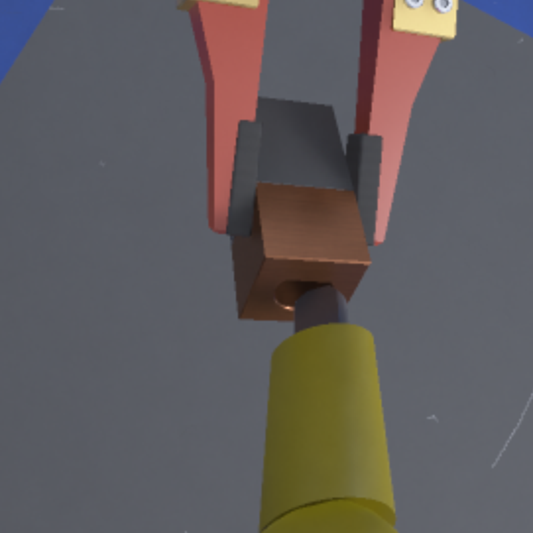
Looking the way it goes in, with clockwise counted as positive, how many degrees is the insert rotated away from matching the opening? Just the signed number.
-33
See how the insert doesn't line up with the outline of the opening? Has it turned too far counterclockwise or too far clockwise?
counterclockwise
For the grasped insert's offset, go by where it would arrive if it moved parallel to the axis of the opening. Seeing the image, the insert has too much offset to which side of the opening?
The right
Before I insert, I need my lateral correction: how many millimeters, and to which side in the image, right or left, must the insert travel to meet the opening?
3.8 mm, left
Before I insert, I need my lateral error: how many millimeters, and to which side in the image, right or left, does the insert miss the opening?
3.8 mm, right
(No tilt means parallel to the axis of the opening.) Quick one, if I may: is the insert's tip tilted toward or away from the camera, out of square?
Away
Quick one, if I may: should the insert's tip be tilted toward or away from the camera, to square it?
Toward
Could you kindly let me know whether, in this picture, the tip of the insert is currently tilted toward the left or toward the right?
The tip is tilted toward the right.
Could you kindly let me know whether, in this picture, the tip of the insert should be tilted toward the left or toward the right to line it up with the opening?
The tip should be tilted toward the left.
